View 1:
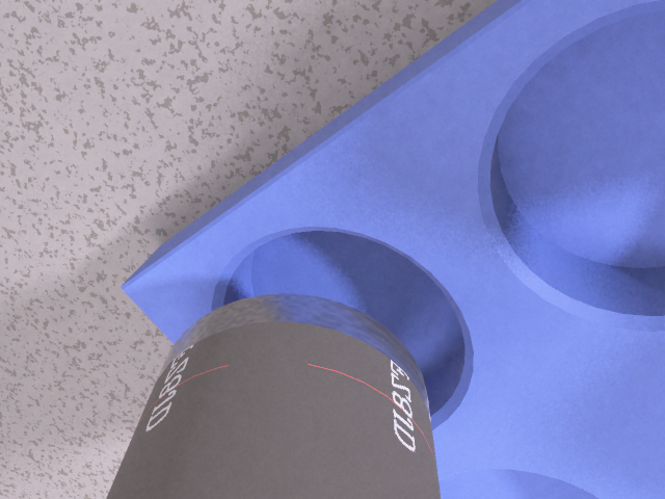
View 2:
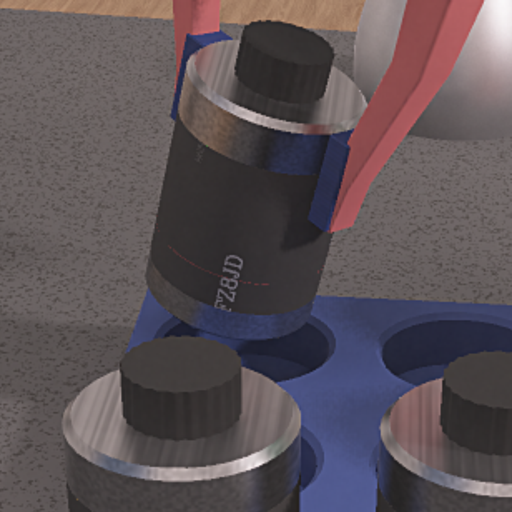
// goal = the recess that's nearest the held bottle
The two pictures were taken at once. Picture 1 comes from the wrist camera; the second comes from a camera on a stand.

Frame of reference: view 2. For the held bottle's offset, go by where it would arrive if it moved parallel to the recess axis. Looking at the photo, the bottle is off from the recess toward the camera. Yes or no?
No
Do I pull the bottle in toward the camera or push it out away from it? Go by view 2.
Pull it in toward the camera, 1.2 mm.
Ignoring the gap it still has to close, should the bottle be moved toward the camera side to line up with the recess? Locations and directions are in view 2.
Yes
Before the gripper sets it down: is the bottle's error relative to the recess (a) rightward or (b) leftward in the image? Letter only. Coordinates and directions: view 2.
b
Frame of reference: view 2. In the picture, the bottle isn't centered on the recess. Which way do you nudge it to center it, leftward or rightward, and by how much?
Rightward, 5.2 mm
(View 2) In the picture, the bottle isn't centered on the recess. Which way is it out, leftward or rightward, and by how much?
Leftward, 5.2 mm
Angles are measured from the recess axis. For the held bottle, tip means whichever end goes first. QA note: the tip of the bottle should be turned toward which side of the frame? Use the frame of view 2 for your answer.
Right
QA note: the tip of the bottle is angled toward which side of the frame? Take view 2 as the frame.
Left
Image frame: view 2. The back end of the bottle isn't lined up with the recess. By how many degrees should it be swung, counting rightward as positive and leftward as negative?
-12°
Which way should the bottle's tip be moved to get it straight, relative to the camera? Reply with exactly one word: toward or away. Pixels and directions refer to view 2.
toward
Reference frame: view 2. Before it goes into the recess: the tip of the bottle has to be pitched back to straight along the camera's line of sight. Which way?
Toward the lens
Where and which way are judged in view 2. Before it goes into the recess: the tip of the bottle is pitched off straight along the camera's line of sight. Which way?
Away from the lens
